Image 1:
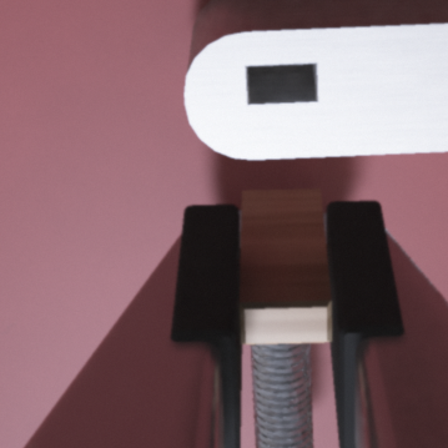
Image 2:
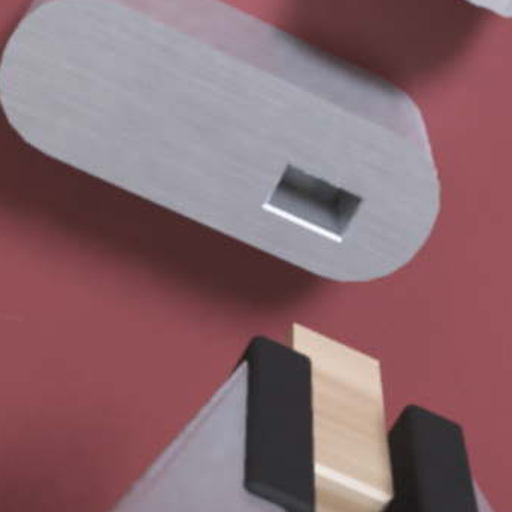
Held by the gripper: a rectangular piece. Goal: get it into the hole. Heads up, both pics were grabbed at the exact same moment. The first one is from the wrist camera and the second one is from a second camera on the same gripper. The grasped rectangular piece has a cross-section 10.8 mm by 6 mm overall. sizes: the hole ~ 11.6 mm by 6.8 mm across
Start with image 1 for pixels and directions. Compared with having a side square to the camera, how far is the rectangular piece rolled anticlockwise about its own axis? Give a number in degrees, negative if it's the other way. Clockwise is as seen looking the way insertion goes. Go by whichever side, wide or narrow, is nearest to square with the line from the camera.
-0.7
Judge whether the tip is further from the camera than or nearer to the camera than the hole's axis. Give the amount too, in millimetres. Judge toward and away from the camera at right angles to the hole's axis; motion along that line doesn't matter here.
0.8 mm nearer
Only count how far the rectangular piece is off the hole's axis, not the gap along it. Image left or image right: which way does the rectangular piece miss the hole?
Image left
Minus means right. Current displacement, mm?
0.8 mm
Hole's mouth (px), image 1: (281, 83)
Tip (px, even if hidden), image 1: (281, 206)
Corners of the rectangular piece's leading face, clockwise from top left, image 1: (246, 192), (316, 190), (316, 220), (247, 222)
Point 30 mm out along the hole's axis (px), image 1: (286, 172)
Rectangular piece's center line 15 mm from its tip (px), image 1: (284, 268)
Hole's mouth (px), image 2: (314, 202)
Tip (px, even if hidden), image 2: (323, 359)
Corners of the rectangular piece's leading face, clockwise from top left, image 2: (296, 326), (370, 360), (350, 392), (276, 359)
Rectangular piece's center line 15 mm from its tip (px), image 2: (327, 434)
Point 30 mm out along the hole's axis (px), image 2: (318, 306)
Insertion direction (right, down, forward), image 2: [-0.01, -0.37, 0.93]
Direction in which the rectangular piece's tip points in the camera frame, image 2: [-0.01, -0.37, 0.93]
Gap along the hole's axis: 40.7 mm
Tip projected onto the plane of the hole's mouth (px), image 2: (317, 209)
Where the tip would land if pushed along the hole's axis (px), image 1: (276, 80)
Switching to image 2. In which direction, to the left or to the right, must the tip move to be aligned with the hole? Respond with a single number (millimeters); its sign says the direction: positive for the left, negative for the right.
0.3
